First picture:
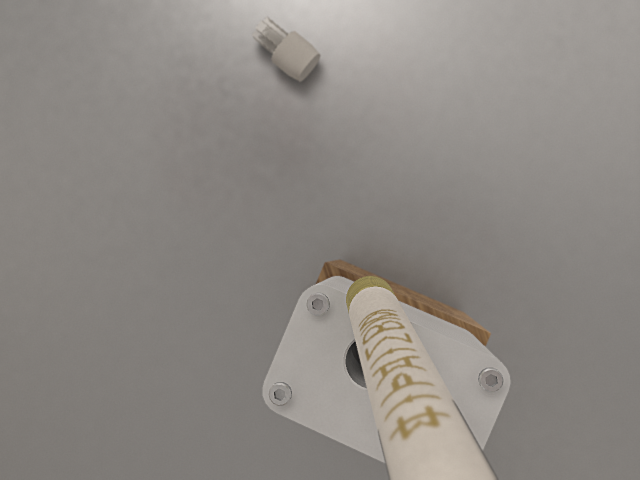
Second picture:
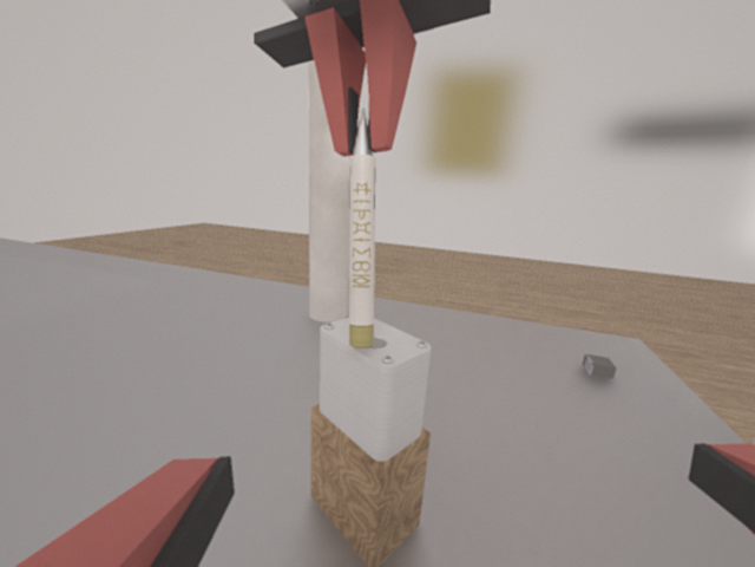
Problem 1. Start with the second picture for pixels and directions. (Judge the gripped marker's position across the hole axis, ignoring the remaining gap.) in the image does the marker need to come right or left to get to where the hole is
right
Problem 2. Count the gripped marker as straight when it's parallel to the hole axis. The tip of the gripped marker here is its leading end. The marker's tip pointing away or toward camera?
toward
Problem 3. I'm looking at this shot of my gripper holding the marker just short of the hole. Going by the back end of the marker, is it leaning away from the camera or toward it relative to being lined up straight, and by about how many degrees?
Away from the camera, 13.6°
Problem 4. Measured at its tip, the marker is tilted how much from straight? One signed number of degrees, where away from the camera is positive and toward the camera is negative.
-13.6°
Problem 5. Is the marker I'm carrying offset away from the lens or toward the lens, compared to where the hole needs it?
It's offset toward the lens.
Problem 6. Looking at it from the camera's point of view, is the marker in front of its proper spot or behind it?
front
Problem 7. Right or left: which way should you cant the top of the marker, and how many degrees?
Right, 2.6 degrees
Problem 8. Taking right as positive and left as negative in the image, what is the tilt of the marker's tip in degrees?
2.6°
